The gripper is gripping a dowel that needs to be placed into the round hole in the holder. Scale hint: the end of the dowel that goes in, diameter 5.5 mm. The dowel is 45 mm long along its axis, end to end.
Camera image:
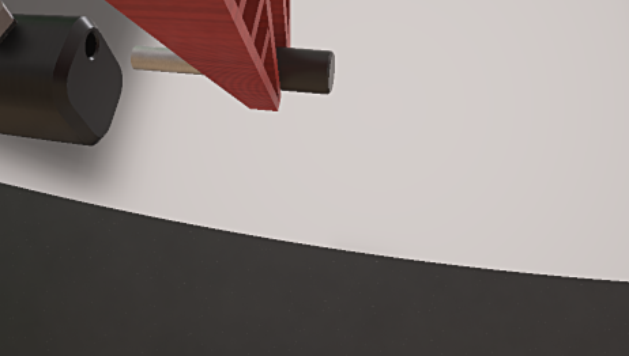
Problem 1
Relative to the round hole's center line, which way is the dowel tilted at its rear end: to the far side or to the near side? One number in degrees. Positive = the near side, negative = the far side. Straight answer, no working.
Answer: 0

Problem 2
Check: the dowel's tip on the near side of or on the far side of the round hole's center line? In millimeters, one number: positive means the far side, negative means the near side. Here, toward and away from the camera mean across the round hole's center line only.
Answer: 2

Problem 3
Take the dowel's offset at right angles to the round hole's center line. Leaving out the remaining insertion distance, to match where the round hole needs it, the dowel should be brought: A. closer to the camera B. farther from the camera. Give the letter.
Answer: A

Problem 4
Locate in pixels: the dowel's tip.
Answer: [136, 57]

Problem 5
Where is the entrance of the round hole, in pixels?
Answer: [92, 45]

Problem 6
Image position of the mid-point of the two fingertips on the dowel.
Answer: [270, 76]

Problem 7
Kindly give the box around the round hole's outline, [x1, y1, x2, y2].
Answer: [86, 32, 98, 57]

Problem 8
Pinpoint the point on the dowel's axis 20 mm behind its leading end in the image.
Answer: [218, 63]

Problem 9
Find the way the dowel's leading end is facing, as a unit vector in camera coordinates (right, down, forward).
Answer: [-0.99, -0.09, 0.05]

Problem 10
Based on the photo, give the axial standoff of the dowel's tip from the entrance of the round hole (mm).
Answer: 11 mm

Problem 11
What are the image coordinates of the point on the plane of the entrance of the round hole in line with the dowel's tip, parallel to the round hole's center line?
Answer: [95, 54]

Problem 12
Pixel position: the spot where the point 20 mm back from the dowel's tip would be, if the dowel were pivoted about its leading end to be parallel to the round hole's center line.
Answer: [219, 63]
